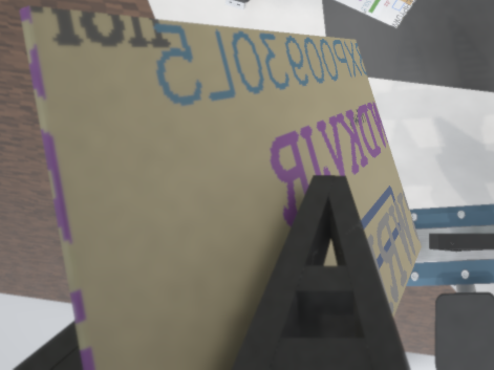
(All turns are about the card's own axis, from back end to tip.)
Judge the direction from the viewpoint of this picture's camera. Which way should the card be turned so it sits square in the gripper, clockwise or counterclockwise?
Clockwise
